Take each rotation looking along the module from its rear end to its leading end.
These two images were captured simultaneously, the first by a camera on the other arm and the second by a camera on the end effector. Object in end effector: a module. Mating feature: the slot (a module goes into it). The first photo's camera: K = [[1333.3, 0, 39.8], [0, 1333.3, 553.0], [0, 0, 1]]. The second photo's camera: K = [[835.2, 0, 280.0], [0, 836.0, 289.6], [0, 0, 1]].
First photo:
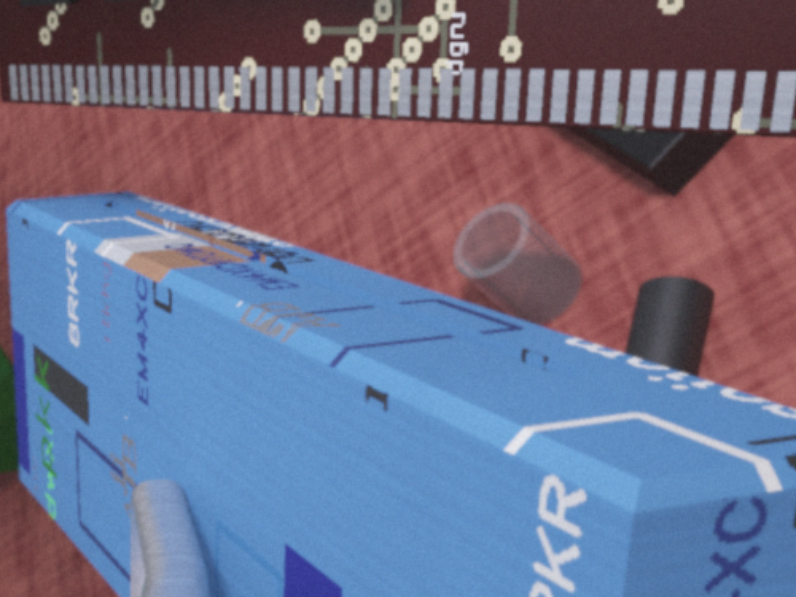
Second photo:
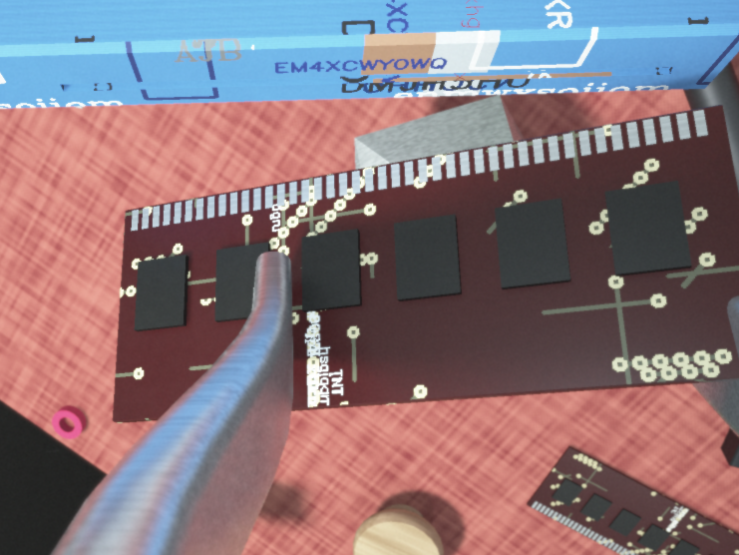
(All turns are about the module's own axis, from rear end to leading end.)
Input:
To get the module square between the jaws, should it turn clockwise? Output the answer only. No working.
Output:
yes
